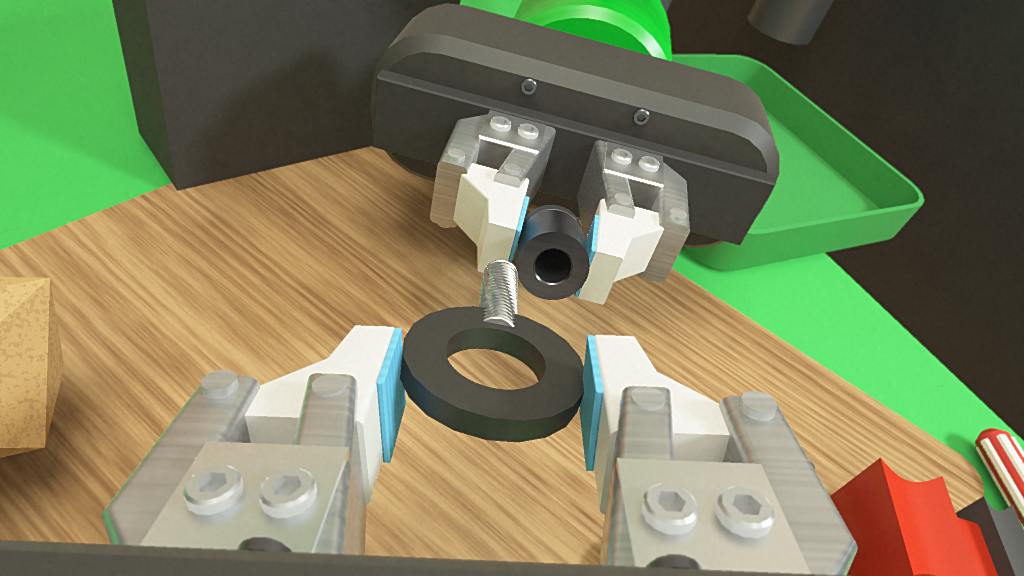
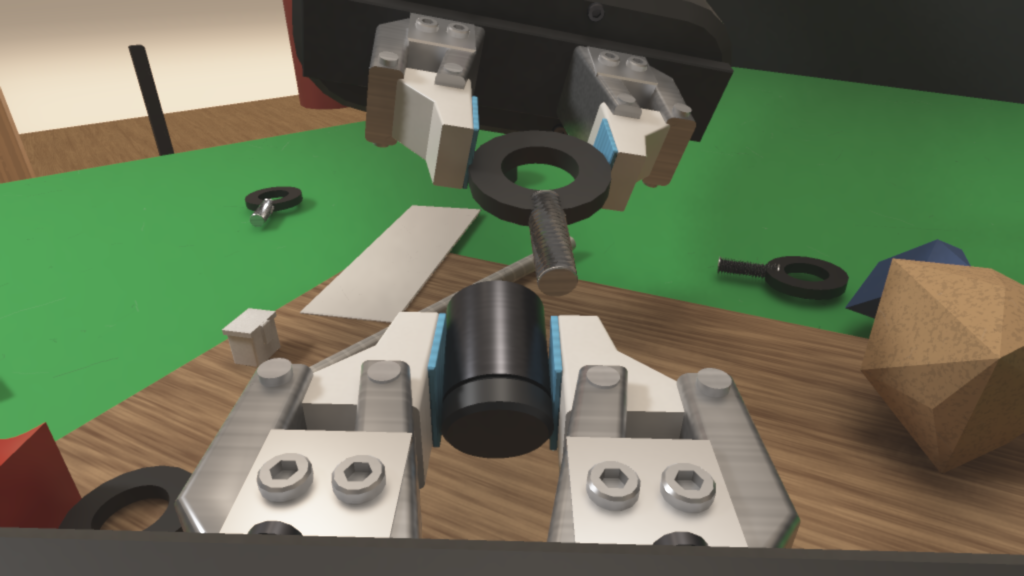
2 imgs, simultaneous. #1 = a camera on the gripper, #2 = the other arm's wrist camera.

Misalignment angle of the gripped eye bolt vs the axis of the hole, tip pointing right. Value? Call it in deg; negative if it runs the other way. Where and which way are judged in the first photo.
-1
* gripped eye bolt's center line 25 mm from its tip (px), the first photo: (496, 335)
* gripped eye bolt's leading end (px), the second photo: (557, 283)
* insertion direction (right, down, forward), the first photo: [0.04, -0.39, 0.92]
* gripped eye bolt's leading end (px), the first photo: (500, 274)
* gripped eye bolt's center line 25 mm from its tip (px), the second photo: (544, 203)
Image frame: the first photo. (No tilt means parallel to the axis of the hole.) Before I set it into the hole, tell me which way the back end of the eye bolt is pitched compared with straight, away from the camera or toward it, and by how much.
Away from the camera by 5°
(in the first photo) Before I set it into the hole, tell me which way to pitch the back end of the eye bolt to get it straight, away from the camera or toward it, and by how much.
Toward the camera by 5°
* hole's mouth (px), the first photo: (552, 266)
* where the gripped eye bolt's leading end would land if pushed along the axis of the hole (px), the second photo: (561, 317)
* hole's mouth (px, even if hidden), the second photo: (495, 312)
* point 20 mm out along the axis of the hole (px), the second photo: (493, 234)
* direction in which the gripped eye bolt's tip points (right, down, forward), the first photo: [0.03, -0.48, 0.88]
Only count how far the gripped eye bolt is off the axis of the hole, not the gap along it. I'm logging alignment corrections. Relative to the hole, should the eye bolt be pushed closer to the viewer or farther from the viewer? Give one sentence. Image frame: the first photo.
It should be pushed farther from the viewer.
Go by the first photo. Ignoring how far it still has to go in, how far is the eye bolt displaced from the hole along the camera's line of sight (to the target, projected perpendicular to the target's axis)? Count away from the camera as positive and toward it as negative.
-1.0 mm
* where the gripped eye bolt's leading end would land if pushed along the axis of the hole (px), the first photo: (502, 261)
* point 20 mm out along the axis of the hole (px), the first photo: (555, 301)
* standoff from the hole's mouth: 8.3 mm
